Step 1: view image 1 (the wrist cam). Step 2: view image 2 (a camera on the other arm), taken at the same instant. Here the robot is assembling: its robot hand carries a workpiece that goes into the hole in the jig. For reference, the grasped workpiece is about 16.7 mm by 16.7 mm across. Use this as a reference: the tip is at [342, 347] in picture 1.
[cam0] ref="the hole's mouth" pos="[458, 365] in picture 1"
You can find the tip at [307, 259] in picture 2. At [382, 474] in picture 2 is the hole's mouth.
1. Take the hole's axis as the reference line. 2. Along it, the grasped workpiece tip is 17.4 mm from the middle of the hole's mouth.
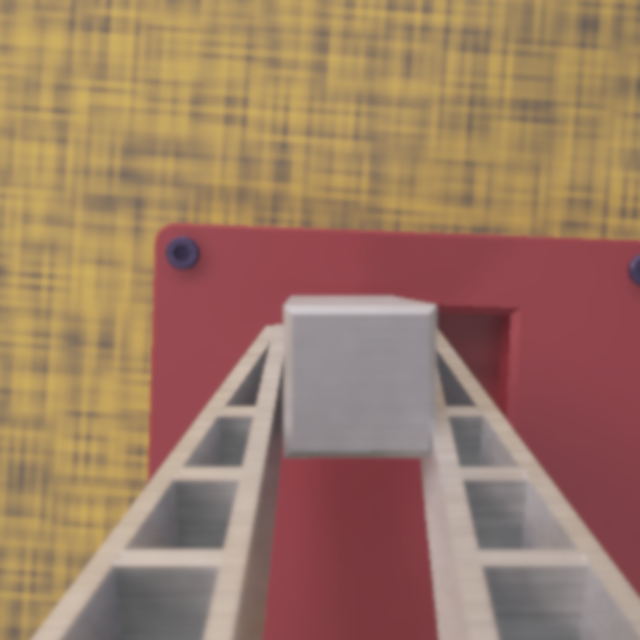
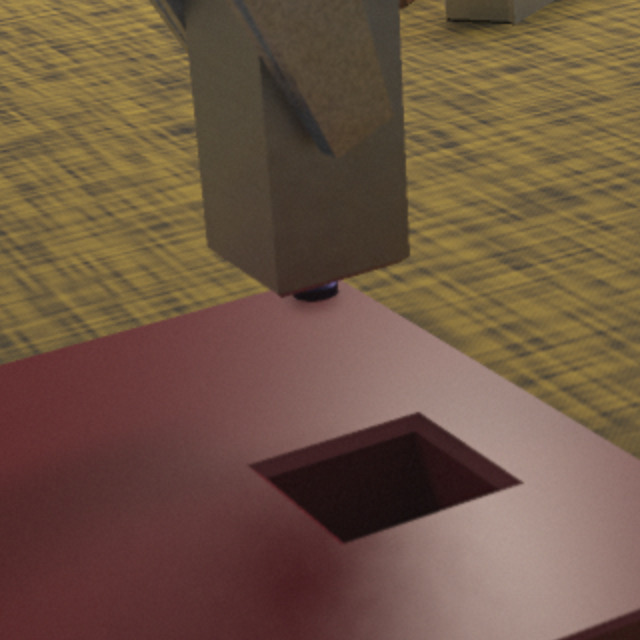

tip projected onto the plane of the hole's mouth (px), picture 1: [343, 340]
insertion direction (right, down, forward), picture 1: [0.00, -0.03, 1.00]
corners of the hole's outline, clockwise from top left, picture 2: [264, 466], [414, 419], [505, 481], [347, 534]
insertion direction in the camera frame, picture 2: [0.10, 0.89, 0.44]
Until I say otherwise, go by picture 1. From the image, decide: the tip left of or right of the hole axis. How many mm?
left, 21.1 mm
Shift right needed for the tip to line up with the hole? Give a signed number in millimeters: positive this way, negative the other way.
21.1
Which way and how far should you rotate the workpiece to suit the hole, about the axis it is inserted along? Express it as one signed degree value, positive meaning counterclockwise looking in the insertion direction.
-2°
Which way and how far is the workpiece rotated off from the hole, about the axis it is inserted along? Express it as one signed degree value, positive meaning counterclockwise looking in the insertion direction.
+2°
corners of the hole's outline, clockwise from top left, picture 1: [408, 311], [512, 315], [508, 418], [404, 415]
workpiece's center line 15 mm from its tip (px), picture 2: [298, 132]
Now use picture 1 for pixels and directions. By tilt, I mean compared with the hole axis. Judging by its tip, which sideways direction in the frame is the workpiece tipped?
Left
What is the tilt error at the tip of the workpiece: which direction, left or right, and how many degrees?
Left, 3°
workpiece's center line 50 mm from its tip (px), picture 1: [359, 380]
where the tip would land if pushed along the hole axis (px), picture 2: [320, 398]
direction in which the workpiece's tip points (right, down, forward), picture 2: [0.07, 0.87, 0.48]
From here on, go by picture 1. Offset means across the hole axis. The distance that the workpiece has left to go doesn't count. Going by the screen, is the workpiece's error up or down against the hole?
The error is up on the screen.
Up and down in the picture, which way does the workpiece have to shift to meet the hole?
Down
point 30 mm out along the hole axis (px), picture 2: [361, 208]
